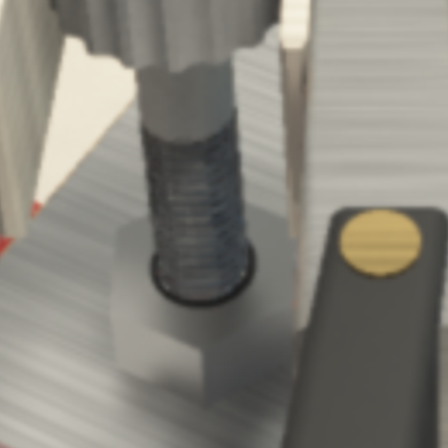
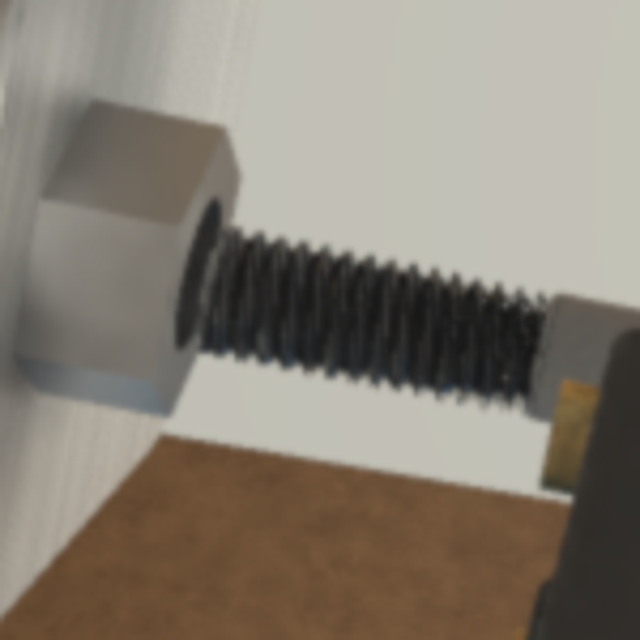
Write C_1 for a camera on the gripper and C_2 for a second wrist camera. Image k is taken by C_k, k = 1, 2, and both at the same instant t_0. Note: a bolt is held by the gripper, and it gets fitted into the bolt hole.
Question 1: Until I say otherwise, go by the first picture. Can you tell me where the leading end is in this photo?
(202, 265)
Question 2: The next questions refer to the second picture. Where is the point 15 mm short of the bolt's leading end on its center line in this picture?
(470, 341)
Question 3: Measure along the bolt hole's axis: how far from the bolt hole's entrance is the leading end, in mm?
1.1 mm
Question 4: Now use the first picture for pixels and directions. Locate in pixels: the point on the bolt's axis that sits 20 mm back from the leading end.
(186, 100)
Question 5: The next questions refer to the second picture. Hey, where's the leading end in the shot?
(212, 289)
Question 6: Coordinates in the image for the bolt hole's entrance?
(198, 274)
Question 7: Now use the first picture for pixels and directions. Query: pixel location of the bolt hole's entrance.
(203, 265)
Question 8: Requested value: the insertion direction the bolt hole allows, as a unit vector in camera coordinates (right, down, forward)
[0.00, 0.81, 0.59]
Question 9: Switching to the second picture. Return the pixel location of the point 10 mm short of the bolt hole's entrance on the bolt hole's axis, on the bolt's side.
(370, 308)
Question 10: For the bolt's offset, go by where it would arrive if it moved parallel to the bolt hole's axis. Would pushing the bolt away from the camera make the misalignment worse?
No
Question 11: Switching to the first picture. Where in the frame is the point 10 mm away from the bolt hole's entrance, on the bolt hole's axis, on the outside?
(196, 186)
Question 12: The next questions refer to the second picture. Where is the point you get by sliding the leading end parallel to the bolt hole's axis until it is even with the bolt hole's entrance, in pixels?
(193, 285)
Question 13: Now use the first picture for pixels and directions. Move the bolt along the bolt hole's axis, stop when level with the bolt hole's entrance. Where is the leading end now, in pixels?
(203, 274)
